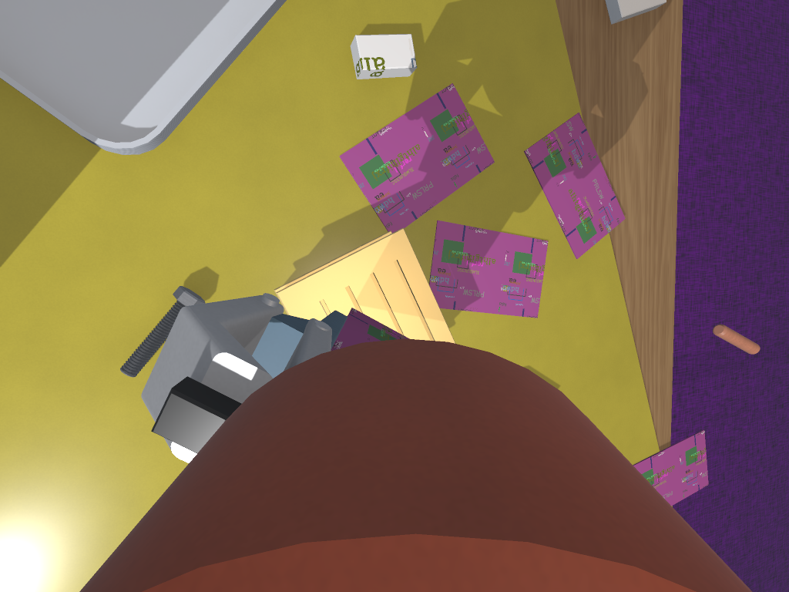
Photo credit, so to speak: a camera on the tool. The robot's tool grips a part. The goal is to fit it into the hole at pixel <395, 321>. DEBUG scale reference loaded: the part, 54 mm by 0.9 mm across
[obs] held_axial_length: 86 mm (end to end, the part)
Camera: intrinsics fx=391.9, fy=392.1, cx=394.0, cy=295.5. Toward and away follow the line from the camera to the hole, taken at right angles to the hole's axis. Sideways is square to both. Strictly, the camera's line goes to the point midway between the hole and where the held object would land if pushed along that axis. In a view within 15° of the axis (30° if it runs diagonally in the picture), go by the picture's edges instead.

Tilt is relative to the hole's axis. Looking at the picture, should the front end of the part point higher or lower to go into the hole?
lower
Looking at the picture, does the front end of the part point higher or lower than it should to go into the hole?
higher
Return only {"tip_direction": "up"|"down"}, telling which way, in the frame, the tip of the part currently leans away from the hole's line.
{"tip_direction": "up"}
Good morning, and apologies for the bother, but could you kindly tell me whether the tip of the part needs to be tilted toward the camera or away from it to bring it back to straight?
Toward
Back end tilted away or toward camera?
toward
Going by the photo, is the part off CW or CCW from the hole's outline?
It's off 35° CCW.
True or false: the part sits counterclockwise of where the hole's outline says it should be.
True.
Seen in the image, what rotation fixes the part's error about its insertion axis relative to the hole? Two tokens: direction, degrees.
clockwise 35
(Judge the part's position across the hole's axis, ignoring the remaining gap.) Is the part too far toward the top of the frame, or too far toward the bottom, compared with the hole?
Too far toward the bottom
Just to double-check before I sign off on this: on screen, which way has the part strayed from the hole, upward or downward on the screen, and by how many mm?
Downward, 4.9 mm
